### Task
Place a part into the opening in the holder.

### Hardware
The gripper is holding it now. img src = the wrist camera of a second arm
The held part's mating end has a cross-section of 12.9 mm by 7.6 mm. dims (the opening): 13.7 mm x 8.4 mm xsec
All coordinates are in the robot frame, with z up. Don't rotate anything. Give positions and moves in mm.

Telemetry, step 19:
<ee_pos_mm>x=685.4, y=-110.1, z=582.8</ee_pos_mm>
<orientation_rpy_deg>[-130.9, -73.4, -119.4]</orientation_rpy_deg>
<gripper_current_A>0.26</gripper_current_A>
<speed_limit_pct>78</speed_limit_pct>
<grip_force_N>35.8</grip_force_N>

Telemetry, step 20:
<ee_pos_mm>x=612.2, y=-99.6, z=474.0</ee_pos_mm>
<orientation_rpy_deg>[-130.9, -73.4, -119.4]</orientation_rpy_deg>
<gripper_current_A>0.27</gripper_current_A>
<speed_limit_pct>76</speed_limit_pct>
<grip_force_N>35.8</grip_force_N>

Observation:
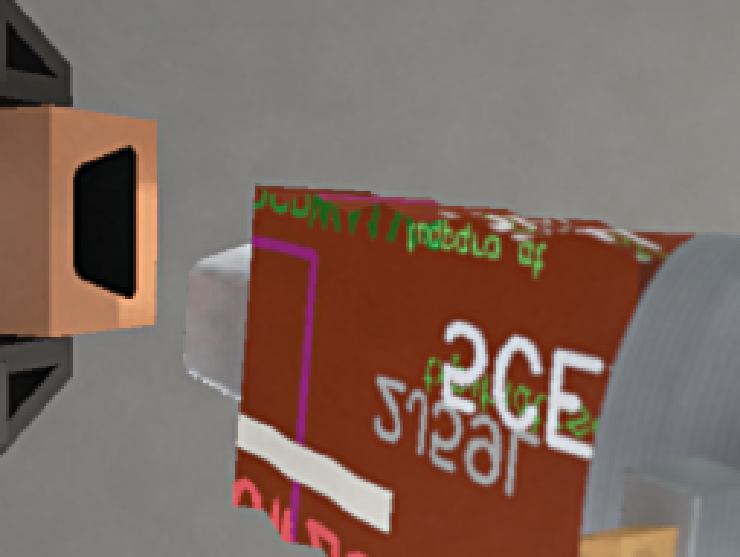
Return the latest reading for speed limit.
76%

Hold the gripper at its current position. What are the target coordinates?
x=612.2, y=-99.6, z=474.0

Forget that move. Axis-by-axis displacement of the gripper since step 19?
x=-73.2, y=10.5, z=-108.8
